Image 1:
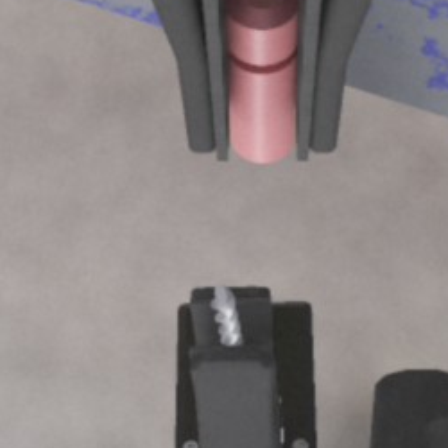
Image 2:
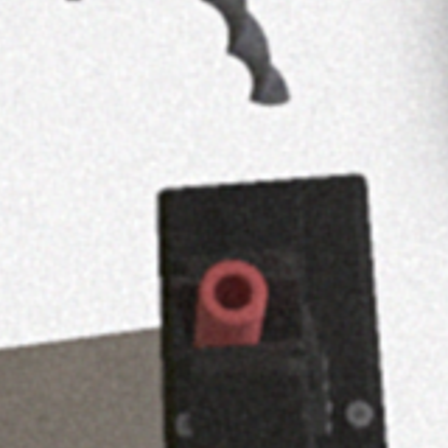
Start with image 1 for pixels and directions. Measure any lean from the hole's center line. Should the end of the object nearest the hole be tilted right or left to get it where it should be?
right
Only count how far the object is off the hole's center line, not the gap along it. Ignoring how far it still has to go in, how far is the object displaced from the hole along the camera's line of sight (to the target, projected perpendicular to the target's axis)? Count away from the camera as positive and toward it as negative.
-2.1 mm
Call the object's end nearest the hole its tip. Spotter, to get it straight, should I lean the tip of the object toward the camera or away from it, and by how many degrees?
Away from the camera, 15°
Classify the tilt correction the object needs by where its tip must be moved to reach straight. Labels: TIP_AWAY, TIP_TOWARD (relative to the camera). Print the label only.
TIP_AWAY
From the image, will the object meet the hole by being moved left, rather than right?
No
